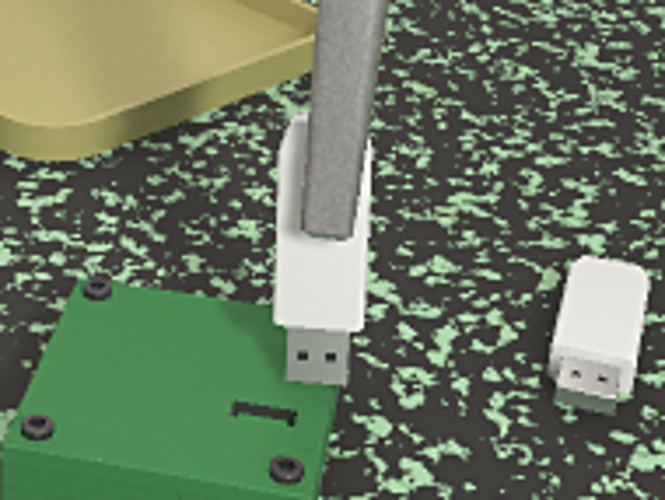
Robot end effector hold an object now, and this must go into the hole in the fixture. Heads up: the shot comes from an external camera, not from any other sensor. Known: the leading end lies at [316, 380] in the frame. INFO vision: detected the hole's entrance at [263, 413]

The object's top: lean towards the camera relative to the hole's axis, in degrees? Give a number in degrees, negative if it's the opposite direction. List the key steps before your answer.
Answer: Leading end at [316, 380]
20 mm back along its center line: [320, 282]
If it were straight, that would be at [324, 293]
The difference has a component of 13.8 px away from the camera
At about 2.77 px/mm, that's 13.8 / 2.77 = 5.0 mm
Its top leans asin(5.0 / 20) = 14° that way, so its leading end points towards the camera
Answer: -14
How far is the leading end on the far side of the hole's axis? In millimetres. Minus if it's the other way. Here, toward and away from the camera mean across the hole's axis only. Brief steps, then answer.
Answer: Leading end at [316, 380], hole at [263, 413]
Gap along the axis ≈ 2.0 mm
Pushed straight in, it lands at [315, 388]
Its miss has a component of 30.4 px away from the camera
Scale that way ≈ 3.04 px/mm
Offset = 30.4 / 3.04 = 10.0 mm
Answer: +10.0
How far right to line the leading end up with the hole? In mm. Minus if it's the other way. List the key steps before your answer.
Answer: Leading end at [316, 380], hole at [263, 413]
Gap along the axis ≈ 2.0 mm
Pushed straight in, it lands at [315, 388]
Its miss has a component of 50.0 px right
Scale that way ≈ 5.2 px/mm
Offset = 50.0 / 5.2 = 9.6 mm
Answer: -9.6
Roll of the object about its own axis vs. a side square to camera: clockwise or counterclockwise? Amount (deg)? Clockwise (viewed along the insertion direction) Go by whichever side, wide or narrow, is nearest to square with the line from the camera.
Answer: clockwise, 3°
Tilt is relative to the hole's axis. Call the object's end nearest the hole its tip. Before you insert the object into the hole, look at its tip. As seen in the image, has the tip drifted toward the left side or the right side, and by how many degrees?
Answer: The right side, 2 degrees
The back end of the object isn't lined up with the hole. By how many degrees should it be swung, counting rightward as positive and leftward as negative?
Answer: +2°
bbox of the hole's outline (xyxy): [229, 400, 297, 426]
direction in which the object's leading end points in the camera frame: [-0.01, 0.99, 0.17]
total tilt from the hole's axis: 15°
